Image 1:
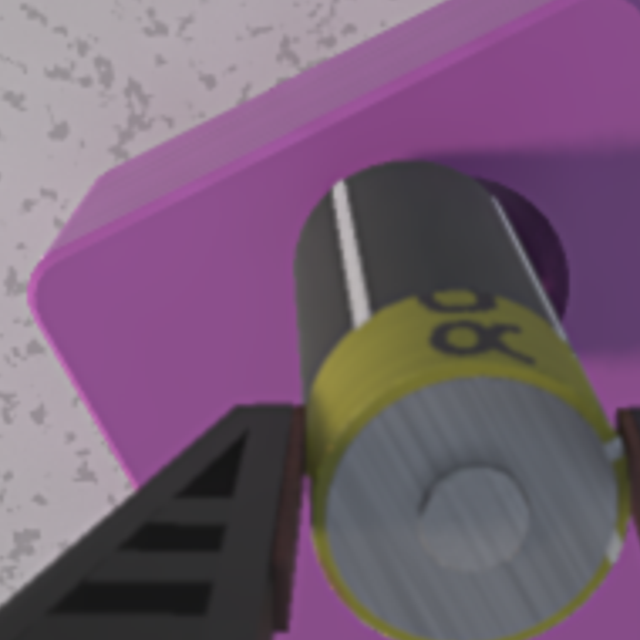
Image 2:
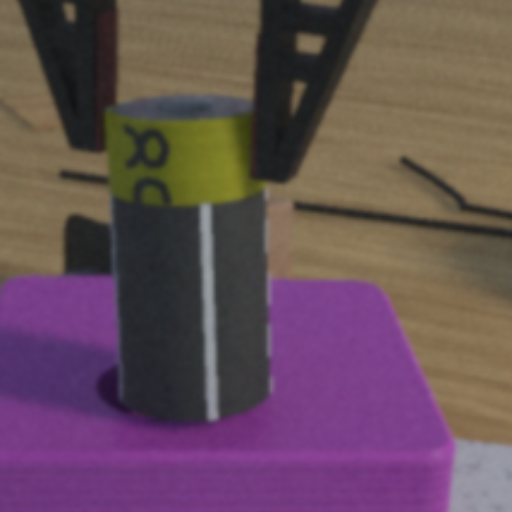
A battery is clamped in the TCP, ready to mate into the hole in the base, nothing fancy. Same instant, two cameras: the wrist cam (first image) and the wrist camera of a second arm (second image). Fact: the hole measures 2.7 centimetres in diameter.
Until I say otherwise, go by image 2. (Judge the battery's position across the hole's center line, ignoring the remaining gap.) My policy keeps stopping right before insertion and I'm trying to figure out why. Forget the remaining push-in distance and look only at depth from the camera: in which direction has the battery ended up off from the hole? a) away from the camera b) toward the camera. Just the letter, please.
b
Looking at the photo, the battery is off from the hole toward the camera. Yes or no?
Yes
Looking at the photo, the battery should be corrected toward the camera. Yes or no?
No
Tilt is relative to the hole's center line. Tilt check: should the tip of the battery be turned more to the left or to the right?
left
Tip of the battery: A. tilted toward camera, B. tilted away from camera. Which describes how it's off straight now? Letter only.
A
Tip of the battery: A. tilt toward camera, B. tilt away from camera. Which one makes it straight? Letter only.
B
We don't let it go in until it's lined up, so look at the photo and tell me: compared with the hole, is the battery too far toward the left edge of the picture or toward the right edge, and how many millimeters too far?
Toward the right edge, 4.1 mm
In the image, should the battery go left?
Yes
